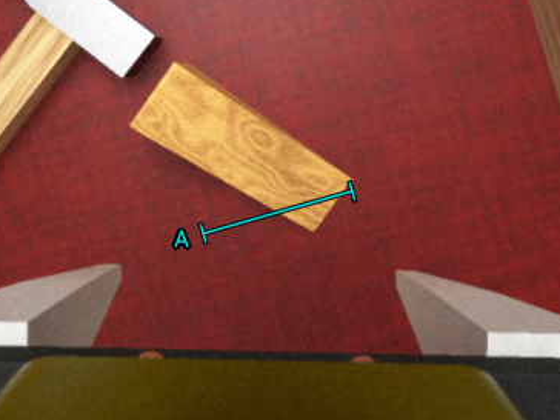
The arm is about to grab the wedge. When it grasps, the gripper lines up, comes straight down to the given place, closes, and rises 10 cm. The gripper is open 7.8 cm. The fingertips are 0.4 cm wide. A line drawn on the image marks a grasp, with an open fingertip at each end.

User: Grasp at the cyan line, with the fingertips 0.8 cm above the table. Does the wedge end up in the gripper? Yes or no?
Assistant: No
